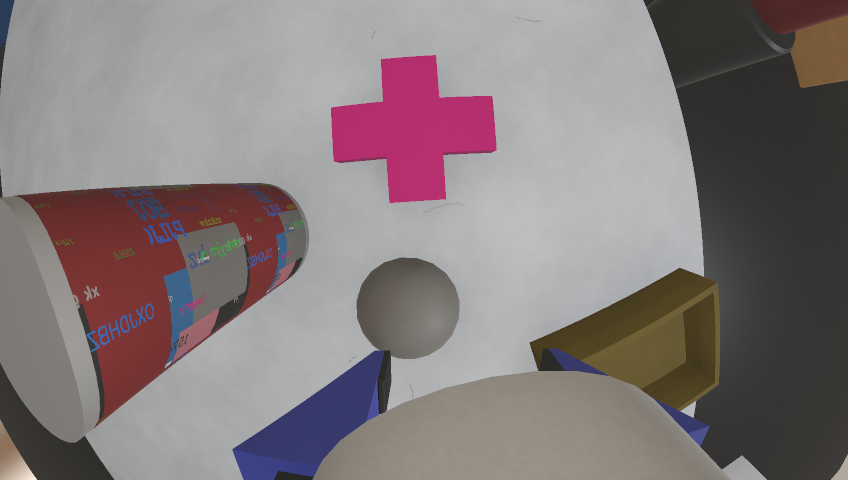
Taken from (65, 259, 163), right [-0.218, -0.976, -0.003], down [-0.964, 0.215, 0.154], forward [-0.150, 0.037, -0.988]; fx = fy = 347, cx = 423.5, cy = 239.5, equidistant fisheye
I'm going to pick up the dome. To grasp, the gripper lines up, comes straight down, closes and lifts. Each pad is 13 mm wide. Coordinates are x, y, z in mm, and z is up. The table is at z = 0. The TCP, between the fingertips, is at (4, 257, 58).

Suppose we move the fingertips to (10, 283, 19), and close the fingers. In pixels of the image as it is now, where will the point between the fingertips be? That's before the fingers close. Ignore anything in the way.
(398, 322)

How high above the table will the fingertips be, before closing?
19 mm

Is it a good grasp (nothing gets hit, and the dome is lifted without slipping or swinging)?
No

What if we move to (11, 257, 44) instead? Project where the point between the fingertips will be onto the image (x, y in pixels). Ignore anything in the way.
(459, 330)

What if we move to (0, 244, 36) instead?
(496, 340)

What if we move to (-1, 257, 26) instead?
(461, 339)

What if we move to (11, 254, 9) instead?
(460, 300)

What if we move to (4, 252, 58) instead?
(484, 363)

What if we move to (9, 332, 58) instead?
(268, 383)

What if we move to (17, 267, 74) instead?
(432, 360)
